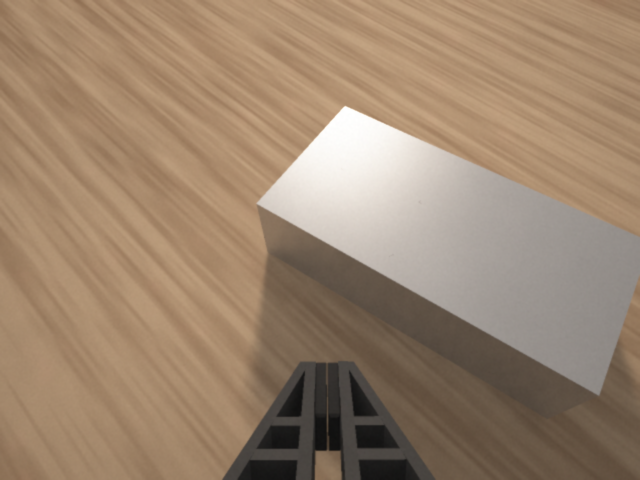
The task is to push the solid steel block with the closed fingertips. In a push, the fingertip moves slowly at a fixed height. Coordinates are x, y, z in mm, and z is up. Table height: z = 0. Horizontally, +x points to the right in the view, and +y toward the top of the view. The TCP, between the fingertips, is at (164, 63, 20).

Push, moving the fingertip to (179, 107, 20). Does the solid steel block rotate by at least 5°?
Yes.

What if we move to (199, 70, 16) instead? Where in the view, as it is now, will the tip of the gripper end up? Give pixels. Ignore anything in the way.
(469, 350)

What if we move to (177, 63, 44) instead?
(397, 343)

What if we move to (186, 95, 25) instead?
(410, 246)
